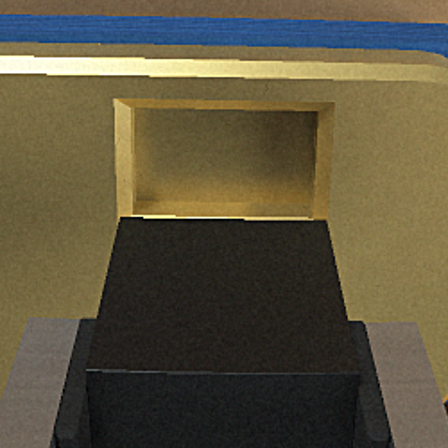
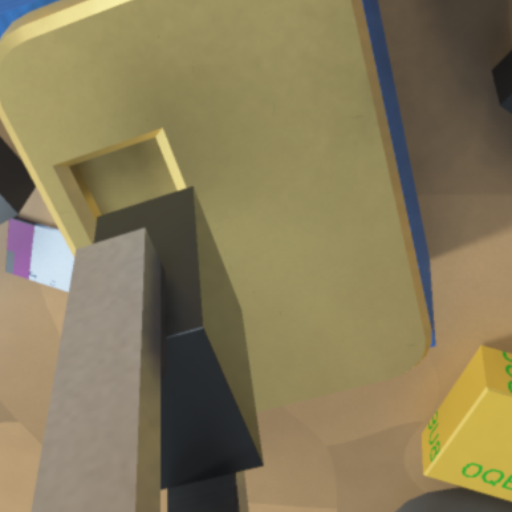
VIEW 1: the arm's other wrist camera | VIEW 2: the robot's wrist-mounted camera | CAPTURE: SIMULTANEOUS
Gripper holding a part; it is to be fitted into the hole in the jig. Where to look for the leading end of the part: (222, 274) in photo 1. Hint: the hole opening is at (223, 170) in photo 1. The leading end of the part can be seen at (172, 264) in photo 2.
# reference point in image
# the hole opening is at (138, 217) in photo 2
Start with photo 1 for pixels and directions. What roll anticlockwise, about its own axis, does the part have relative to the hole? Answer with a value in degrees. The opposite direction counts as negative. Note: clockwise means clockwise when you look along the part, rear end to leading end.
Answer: 0
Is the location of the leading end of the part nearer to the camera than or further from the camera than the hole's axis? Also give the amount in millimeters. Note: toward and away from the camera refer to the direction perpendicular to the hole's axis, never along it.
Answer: further, 6.4 mm
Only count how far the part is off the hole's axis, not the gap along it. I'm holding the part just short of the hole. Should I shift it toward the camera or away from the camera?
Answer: I should shift it toward the camera.
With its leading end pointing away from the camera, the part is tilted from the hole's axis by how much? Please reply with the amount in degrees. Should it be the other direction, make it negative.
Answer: 0
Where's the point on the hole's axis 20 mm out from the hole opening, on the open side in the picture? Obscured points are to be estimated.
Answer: (222, 235)
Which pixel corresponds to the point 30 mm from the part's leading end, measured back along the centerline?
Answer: (222, 423)
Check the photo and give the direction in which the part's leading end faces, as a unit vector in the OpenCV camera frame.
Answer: [-0.08, -0.32, 0.94]
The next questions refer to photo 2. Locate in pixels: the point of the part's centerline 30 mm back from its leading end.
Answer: (175, 402)
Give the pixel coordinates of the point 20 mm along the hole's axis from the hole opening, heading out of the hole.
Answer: (134, 283)
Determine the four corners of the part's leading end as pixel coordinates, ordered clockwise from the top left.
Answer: (97, 216), (193, 185), (241, 309), (154, 334)
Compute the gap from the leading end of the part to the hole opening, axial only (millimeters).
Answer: 18.1 mm
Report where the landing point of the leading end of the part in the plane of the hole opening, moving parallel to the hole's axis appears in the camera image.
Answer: (171, 206)
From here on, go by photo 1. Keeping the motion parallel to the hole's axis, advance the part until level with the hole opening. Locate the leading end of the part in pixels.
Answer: (223, 211)
